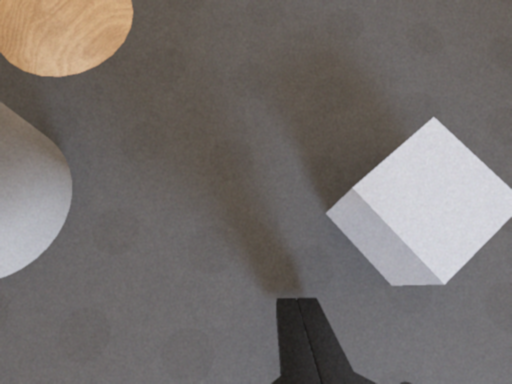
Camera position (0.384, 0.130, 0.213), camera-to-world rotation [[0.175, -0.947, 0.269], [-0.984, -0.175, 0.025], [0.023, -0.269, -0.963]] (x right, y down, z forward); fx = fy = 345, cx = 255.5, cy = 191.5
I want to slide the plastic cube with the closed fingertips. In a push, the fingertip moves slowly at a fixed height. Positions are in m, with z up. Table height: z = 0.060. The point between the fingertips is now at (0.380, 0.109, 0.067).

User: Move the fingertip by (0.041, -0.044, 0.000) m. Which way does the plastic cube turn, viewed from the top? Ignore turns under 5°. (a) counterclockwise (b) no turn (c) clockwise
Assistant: a
